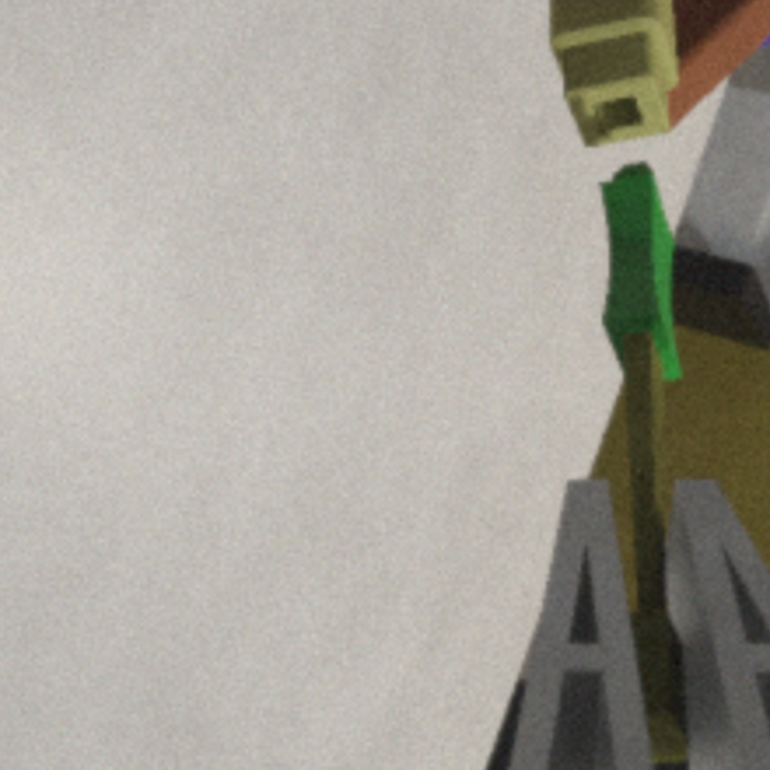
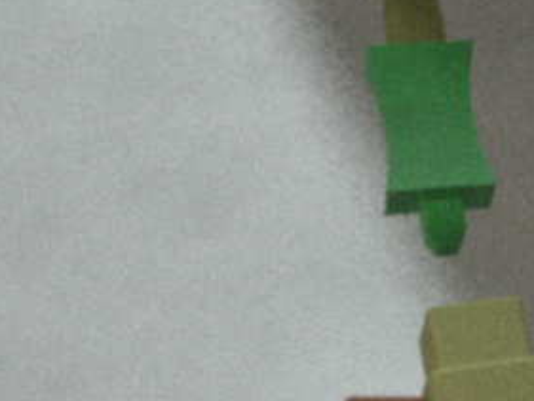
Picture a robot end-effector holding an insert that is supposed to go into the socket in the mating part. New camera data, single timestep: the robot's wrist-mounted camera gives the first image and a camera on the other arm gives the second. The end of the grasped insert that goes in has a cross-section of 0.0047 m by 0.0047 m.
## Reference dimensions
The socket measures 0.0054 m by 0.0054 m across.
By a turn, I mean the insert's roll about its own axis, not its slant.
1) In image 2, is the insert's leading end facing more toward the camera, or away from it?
Toward
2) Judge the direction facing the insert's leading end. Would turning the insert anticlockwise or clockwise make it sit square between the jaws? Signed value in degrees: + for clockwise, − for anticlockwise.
-19
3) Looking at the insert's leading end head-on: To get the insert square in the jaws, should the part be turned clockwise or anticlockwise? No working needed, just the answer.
Anticlockwise
